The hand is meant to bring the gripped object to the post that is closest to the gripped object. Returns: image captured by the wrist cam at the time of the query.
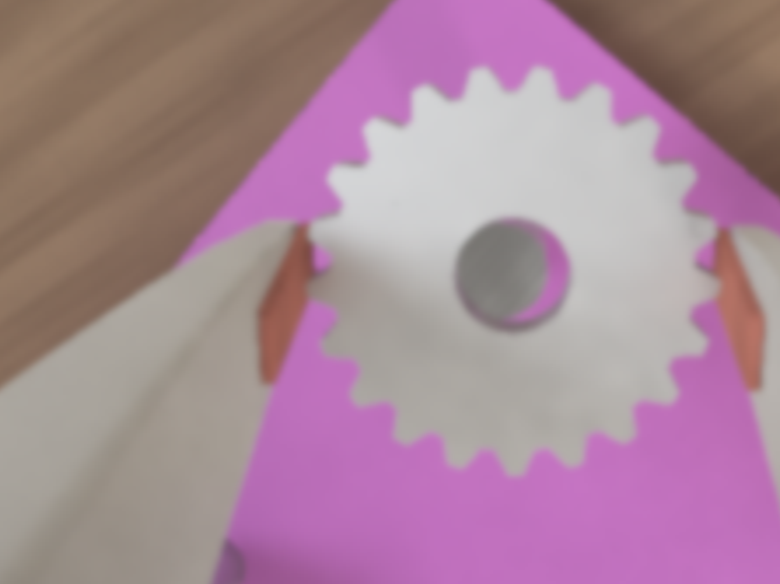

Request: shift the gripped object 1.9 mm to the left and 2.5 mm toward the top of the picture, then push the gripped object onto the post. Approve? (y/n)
No. That move goes the wrong way. Move the gripped object 1.9 mm to the left and 2.5 mm toward the bottom of the picture. Then slide it straight on.
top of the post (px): (498, 271)
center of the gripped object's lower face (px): (513, 264)
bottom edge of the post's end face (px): (498, 319)
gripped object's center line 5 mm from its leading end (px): (512, 271)
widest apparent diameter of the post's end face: 98 px
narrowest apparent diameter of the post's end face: 96 px
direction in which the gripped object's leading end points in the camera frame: [-0.03, -0.03, 1.00]
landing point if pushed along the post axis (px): (514, 250)
